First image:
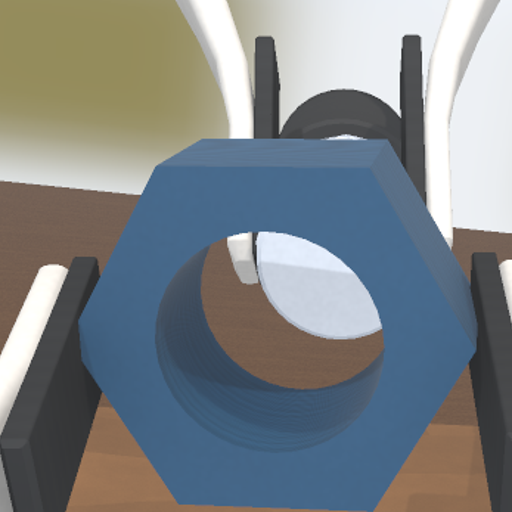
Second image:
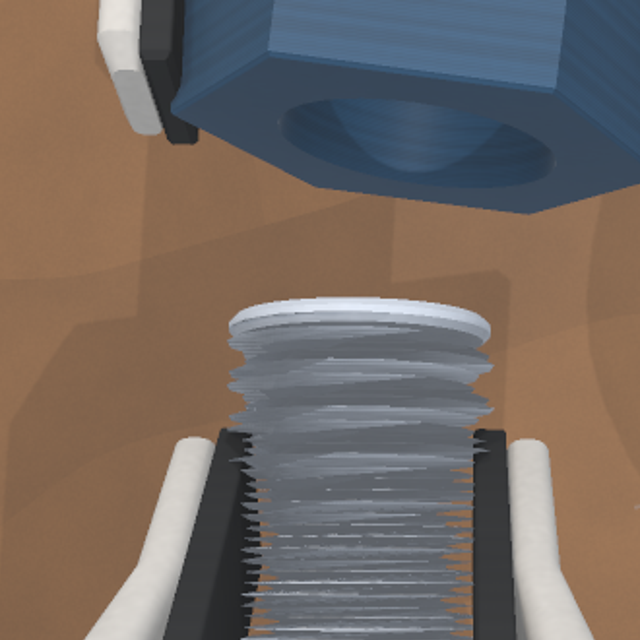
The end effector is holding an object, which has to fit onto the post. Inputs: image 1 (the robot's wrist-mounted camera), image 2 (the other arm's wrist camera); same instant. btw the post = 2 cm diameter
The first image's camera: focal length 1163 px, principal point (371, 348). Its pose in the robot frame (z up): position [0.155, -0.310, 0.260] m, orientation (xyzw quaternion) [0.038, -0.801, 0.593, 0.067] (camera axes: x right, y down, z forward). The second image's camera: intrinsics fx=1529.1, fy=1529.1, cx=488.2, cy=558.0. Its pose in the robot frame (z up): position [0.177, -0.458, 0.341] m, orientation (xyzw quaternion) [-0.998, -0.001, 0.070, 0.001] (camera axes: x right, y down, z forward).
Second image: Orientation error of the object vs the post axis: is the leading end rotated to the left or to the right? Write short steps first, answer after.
Leading end at (417, 147)
10 mm back along its center line: (434, 14)
If it were straight, that would be at (418, 13)
The difference has a component of 16.2 px to the right
At about 13.45 px/mm, that's 16.2 / 13.45 = 1.2 mm
Its back end leans asin(1.2 / 10) = 7° that way, so its leading end points to the left
Answer: left
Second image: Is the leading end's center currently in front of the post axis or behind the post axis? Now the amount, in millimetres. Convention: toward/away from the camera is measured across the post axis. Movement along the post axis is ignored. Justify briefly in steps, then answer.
The second image: leading end at (417, 147), post at (360, 320)
The first image: leading end at (299, 294), post at (340, 260)
Let g be the gap along the axis, d the offset away from the second image's camera, and s the offset to the right in the second image
s ≈ 4.1 mm
In the second image it looks 12.8 mm out along the axis: 0.99 g - 0.17 d = 12.8
In the first image it looks 3.7 mm out along the axis: 0.23 g + 0.97 d + 0.1 s = 3.7
Solving: g = 13.0 mm, d = 0.3 mm
Answer: behind, 0.3 mm
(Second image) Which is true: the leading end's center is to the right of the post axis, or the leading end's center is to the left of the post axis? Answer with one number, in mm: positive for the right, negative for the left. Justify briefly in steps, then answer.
Leading end at (417, 147), post at (360, 320)
Gap along the axis ≈ 13.0 mm
Pushed straight on, it lands at (416, 321)
Its miss has a component of 55.9 px to the right
Scale that way ≈ 13.54 px/mm
Offset = 55.9 / 13.54 = 4.1 mm
Answer: 4.1
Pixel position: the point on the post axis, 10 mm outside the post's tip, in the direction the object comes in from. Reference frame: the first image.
(339, 282)
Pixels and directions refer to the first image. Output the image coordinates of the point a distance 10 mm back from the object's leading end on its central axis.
(282, 322)
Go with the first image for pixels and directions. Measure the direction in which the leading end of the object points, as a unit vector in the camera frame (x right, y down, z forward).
[0.10, -0.31, 0.94]
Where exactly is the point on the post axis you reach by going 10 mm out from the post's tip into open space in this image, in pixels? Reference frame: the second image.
(361, 185)
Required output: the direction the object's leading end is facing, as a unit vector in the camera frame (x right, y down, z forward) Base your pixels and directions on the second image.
[-0.12, 0.99, -0.02]
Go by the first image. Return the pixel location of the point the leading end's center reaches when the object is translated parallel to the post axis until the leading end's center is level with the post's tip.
(304, 264)
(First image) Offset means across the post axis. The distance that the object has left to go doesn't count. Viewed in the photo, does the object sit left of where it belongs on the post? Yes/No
Yes
